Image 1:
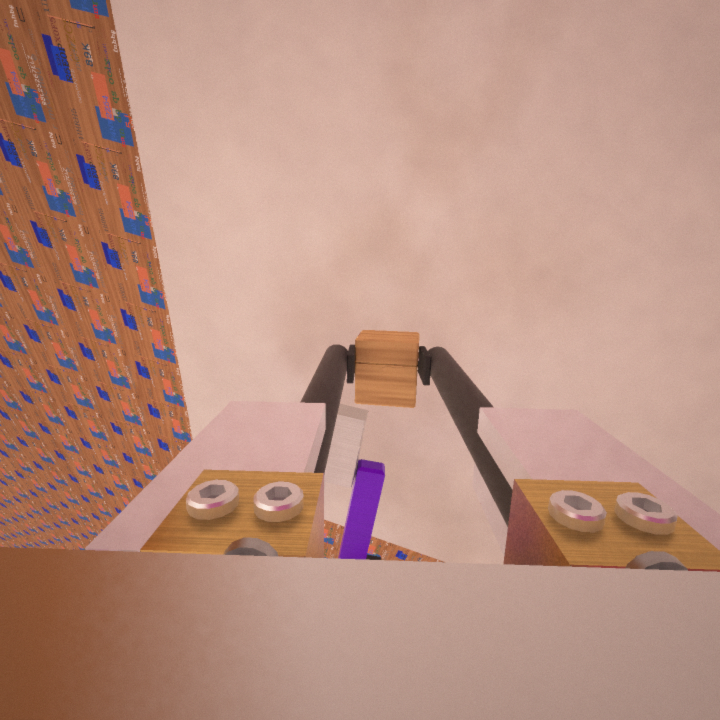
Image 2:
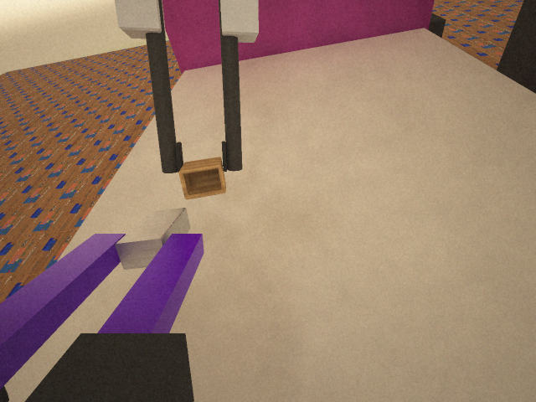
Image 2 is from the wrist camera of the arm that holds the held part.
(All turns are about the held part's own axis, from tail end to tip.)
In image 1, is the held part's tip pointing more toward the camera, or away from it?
toward

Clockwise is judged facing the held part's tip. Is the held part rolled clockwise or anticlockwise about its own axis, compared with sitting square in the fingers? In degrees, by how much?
7° clockwise
